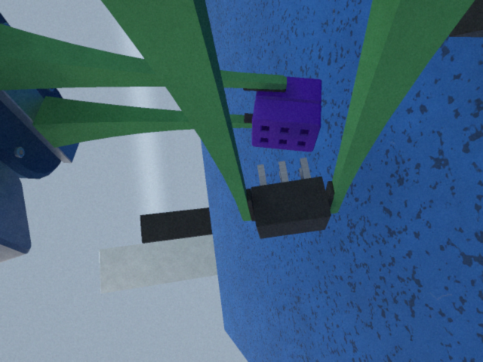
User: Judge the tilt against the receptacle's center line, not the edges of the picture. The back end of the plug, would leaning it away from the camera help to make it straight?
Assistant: No

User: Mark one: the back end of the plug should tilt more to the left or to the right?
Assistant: left

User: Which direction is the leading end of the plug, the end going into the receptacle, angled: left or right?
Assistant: left

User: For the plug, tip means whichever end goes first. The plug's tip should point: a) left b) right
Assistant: b

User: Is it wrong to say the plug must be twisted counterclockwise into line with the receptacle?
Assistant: Yes

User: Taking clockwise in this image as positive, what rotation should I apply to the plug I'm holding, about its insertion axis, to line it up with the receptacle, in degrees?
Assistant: +6.4°

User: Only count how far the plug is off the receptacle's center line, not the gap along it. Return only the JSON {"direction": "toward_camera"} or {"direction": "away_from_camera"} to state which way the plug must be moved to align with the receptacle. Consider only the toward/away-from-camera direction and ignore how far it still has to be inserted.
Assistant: {"direction": "away_from_camera"}

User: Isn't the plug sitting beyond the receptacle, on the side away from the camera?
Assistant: No

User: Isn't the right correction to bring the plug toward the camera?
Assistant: No
